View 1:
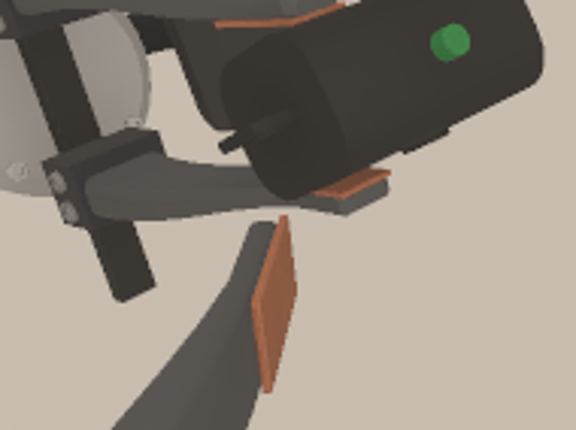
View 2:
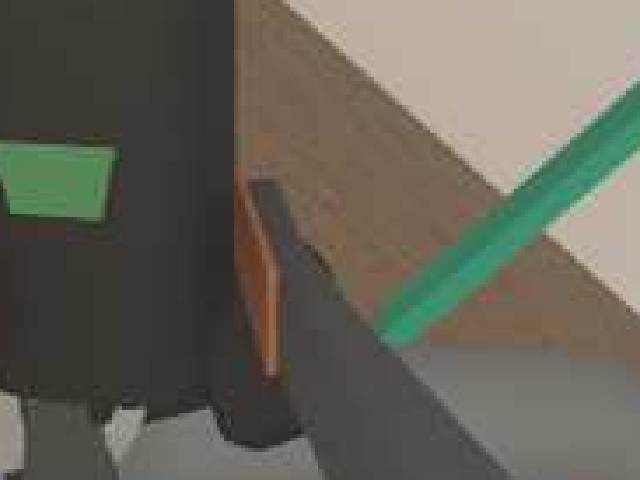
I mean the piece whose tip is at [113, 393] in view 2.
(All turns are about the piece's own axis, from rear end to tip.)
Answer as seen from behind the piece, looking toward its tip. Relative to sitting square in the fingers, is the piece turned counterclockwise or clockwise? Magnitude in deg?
Clockwise, 18 degrees
